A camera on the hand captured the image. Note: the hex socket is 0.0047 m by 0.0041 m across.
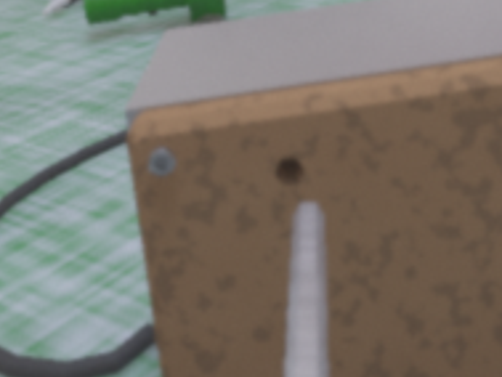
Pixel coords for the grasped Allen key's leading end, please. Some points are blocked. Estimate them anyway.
(308, 215)
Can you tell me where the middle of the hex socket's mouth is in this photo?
(289, 171)
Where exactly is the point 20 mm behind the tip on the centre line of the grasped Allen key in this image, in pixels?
(307, 289)
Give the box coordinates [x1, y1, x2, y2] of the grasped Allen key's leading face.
[294, 201, 323, 229]
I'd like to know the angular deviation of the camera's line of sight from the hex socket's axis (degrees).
24
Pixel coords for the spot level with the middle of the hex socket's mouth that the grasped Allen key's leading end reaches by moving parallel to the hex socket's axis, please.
(308, 182)
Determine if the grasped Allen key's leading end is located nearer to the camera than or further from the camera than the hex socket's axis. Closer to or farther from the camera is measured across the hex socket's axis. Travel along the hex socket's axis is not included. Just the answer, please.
further
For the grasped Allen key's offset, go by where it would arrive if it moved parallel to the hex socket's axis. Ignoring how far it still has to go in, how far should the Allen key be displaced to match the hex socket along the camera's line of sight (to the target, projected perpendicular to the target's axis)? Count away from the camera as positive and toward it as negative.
-1.5 mm
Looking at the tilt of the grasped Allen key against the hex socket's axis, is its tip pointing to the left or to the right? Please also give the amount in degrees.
1 degree right
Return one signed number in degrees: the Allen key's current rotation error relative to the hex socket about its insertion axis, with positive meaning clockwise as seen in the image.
9
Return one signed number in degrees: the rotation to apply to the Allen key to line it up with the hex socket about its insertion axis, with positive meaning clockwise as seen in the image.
-9
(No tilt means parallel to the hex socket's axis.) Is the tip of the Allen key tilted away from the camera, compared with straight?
Yes
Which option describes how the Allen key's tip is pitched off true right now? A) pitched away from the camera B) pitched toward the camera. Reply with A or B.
A
